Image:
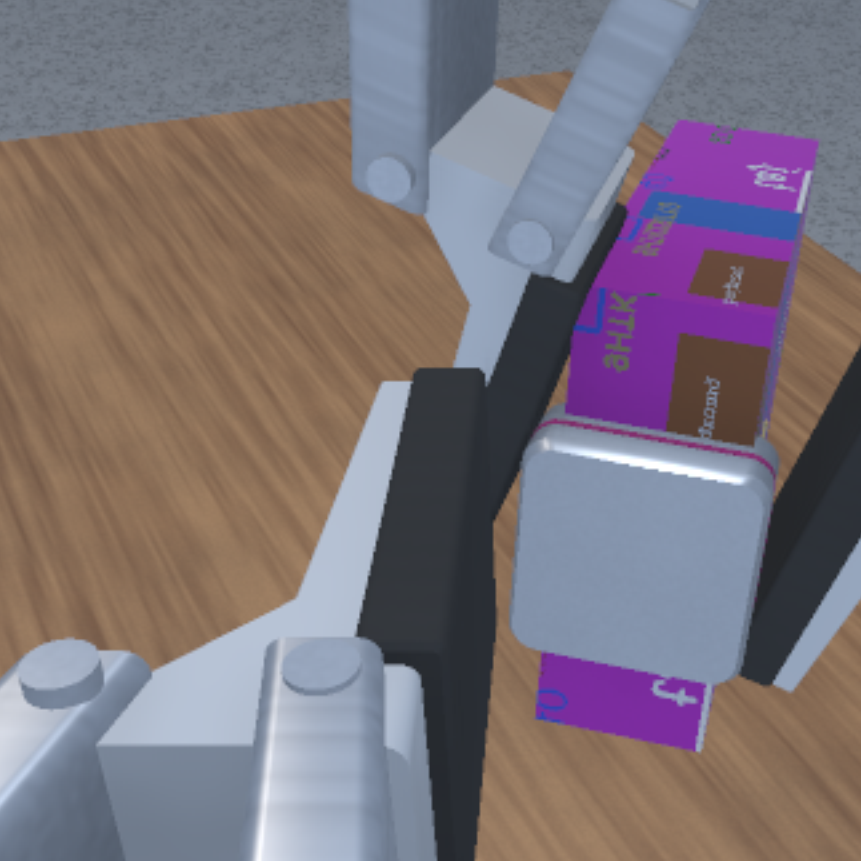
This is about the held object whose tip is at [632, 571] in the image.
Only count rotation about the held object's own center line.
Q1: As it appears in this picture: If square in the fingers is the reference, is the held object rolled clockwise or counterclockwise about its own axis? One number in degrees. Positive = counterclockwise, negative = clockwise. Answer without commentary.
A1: 16

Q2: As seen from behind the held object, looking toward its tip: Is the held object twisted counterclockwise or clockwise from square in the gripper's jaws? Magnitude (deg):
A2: clockwise, 16°

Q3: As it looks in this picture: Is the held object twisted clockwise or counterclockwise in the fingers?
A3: counterclockwise

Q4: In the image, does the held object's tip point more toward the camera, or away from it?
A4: toward
